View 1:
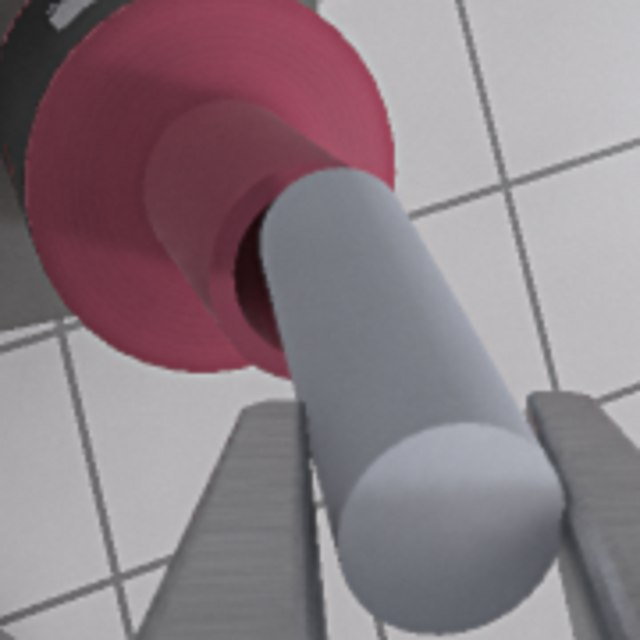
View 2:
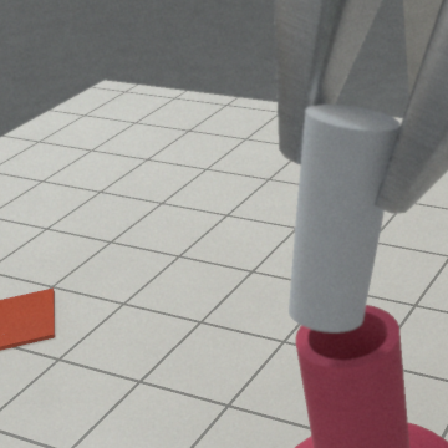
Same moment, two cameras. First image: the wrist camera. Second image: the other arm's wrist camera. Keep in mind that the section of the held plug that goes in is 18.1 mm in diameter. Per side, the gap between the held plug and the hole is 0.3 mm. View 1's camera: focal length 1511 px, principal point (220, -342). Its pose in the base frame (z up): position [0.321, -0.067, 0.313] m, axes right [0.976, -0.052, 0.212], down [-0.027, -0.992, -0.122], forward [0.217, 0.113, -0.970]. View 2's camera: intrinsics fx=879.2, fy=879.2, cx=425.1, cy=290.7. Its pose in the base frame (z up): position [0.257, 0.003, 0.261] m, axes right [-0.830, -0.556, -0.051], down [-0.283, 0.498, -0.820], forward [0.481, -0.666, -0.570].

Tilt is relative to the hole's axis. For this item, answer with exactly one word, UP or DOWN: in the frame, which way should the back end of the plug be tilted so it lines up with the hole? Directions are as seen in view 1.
UP
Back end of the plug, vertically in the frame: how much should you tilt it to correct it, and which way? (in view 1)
16°, up
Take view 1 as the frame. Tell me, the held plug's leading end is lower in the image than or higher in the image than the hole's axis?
Higher
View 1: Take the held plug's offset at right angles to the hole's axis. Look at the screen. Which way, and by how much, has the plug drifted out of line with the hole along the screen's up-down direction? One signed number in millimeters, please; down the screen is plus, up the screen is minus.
-6.0 mm
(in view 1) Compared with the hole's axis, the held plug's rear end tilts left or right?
Left
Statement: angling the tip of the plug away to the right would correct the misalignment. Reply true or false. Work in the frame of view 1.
false
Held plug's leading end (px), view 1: (334, 238)
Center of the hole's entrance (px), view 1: (312, 271)
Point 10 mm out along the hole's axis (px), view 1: (337, 296)
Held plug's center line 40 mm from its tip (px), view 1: (436, 491)
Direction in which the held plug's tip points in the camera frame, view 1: [-0.14, -0.16, 0.98]
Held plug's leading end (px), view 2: (326, 314)
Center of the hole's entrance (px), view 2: (347, 334)
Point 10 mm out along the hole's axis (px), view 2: (343, 299)
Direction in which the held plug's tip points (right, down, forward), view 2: [-0.17, 0.90, 0.40]
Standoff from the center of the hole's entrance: 9.5 mm
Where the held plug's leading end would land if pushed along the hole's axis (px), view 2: (330, 348)
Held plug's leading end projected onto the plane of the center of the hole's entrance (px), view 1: (311, 217)
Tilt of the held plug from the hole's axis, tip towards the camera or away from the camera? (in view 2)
Towards
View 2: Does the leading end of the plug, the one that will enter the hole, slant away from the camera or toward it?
toward
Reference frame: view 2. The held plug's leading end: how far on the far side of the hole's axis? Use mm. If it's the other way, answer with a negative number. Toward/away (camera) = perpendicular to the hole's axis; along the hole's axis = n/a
-4.2
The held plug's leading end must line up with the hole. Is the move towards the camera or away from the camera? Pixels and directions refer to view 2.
Away
